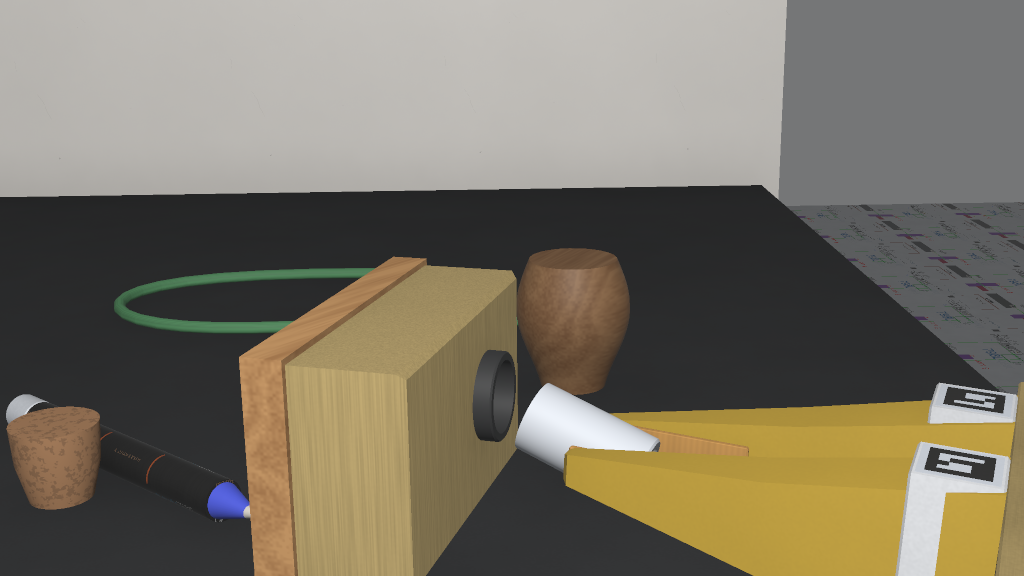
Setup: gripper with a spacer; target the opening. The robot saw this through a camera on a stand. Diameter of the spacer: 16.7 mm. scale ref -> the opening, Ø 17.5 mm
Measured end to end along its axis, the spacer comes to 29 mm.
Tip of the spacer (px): [533, 415]
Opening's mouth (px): [504, 396]
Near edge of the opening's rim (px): [494, 395]
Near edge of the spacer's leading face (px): [524, 415]
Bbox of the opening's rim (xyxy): [493, 359, 514, 433]
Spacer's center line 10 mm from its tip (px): [571, 435]
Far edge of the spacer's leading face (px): [541, 415]
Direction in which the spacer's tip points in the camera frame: [-0.86, -0.42, 0.27]
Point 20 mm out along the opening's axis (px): [587, 403]
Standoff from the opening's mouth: 8.5 mm
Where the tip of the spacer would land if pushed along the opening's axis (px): [497, 412]

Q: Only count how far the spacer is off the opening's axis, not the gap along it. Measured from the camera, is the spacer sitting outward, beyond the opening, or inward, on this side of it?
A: Inward

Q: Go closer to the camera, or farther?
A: Farther.

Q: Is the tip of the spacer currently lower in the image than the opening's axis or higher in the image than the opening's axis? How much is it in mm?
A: 3.8 mm lower

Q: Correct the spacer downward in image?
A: No
